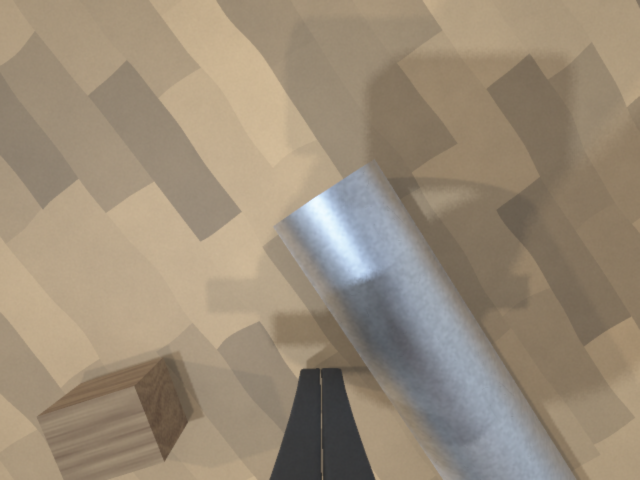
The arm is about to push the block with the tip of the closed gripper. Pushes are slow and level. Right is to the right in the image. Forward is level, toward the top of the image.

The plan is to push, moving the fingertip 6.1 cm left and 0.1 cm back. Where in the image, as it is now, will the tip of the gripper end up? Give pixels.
(144, 376)

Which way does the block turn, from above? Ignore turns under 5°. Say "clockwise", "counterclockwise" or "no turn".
counterclockwise
